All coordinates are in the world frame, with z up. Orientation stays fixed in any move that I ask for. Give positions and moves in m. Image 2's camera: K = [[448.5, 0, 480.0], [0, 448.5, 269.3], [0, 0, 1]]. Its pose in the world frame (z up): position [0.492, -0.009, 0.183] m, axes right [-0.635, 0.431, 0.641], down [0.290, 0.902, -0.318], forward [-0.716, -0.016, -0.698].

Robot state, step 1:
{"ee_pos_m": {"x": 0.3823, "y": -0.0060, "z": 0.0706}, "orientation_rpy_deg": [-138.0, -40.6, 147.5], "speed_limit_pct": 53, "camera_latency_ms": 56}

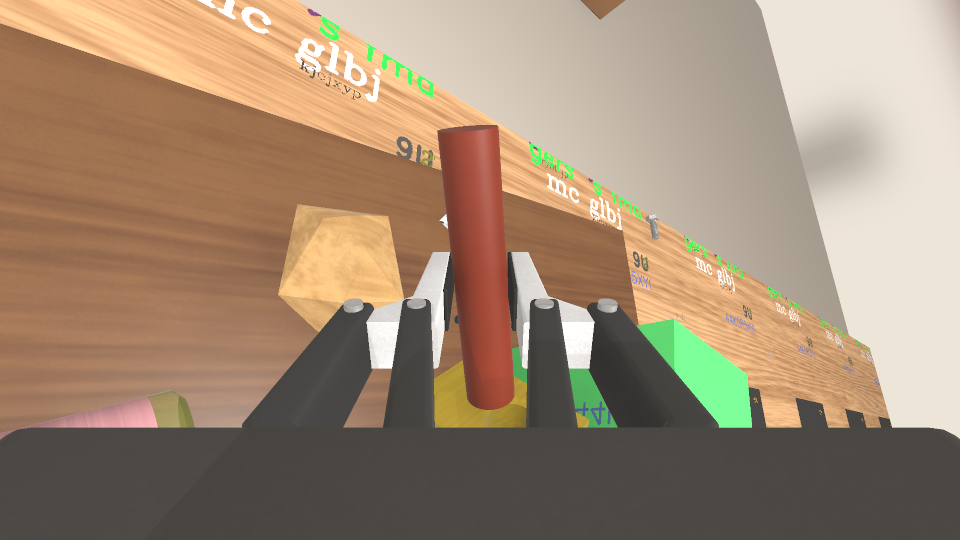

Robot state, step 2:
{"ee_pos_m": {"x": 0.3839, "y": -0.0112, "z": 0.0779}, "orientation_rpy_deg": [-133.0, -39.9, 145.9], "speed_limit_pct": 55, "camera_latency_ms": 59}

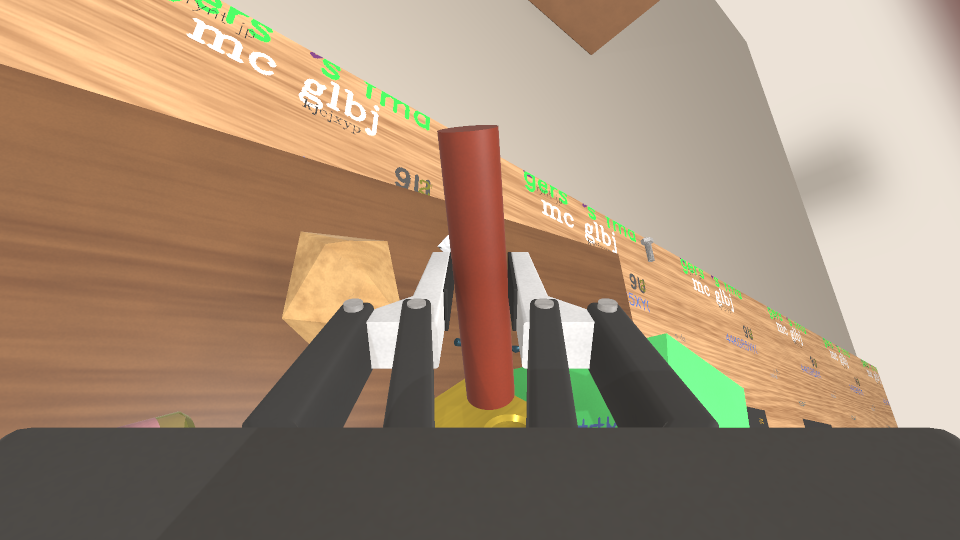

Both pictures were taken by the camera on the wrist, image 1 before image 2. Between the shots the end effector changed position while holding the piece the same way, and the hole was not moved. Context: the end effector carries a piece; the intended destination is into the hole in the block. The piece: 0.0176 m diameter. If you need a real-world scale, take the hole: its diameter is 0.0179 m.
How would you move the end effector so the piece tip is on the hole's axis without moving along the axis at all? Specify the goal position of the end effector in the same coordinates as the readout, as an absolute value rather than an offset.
{"x": 0.3855, "y": -0.0045, "z": 0.0874}
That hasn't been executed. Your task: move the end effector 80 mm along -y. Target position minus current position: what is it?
{"x": 0.0000, "y": -0.0800, "z": 0.0000}
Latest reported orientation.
[-133.0, -39.9, 145.9]
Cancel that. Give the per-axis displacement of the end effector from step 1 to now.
{"x": 0.0016, "y": -0.0052, "z": 0.0073}
